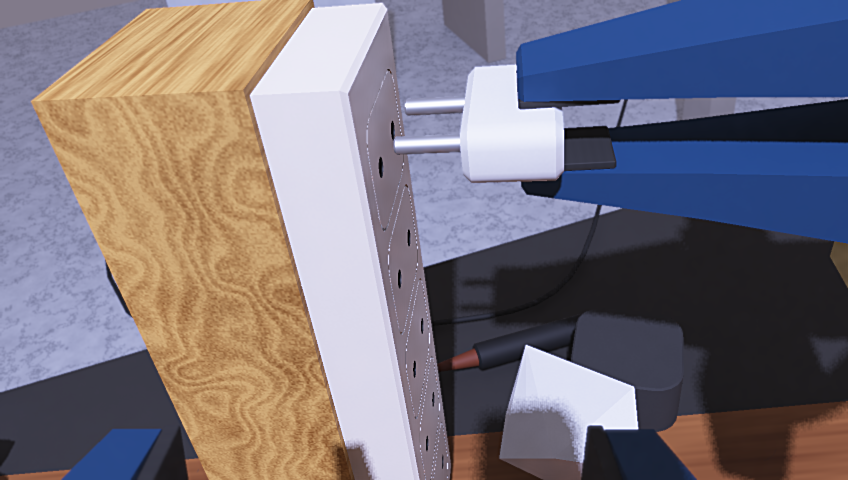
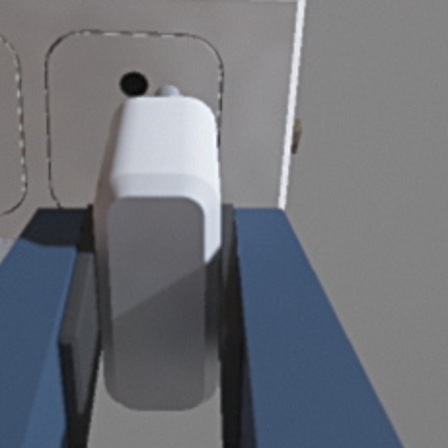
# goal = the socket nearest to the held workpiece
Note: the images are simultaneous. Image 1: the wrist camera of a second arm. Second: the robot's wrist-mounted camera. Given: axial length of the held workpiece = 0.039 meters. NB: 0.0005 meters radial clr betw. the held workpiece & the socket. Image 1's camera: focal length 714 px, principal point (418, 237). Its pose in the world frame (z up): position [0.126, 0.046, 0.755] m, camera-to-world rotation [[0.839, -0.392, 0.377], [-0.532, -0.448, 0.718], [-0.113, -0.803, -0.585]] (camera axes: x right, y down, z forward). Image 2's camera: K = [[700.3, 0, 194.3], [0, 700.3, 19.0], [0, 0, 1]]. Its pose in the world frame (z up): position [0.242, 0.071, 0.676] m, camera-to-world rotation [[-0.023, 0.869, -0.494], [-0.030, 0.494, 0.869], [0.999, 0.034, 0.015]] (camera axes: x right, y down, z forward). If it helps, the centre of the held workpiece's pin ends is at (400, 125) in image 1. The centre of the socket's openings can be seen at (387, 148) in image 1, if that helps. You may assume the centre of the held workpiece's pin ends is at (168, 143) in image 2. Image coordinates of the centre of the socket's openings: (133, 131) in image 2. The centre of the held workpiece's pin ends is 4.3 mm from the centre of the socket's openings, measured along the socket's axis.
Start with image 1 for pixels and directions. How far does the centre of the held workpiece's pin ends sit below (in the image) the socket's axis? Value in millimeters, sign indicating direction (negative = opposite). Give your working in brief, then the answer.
Tip at (400, 125), socket at (387, 148)
Gap along the axis ≈ 4.3 mm
Pushed straight in, it lands at (383, 126)
Its miss has a component of 21.8 px toward the top of the picture
Scale that way ≈ 3.98 px/mm
Offset = 21.8 / 3.98 = 5.5 mm
=> -5.5
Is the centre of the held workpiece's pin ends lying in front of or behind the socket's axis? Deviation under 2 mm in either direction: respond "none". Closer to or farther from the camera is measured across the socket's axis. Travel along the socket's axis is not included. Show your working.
Image 1: tip at (400, 125), socket at (387, 148)
Image 2: tip at (168, 143), socket at (133, 131)
Let g be the gap along the axis, d the offset away from image 1's camera, and s the offset downward in image 1
s ≈ -5.5 mm
In image 1 it looks 3.5 mm out along the axis: 0.98 g + 0.21 d = 3.5
In image 2 it looks 1.1 mm out along the axis: 0.5 g + 0.81 d - 0.3 s = 1.1
Solving: g = 4.3 mm, d = -3.3 mm
=> in front
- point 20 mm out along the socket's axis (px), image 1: (464, 145)
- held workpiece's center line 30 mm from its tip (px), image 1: (521, 120)
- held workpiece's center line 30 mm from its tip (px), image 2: (161, 258)
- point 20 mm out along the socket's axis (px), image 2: (123, 197)
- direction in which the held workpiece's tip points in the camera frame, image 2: [0.00, -0.36, 0.93]
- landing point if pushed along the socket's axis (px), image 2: (169, 131)
